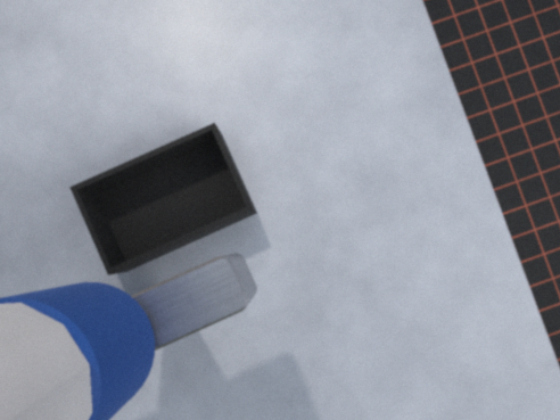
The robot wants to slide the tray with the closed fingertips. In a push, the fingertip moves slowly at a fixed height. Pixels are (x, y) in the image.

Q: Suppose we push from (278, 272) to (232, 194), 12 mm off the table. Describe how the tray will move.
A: It slides, and turns counterclockwise by about 20° (seen from above).
